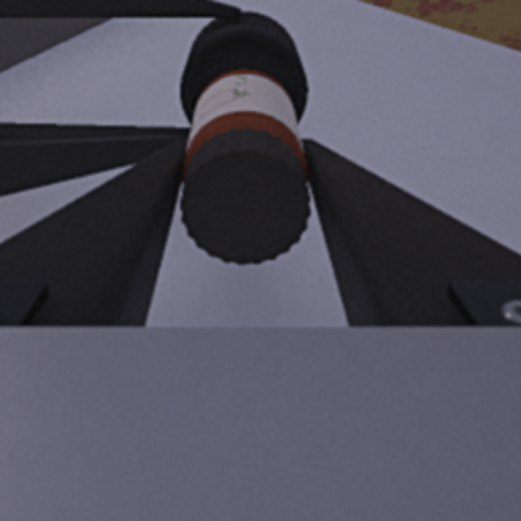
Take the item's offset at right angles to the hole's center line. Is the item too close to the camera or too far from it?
Too far
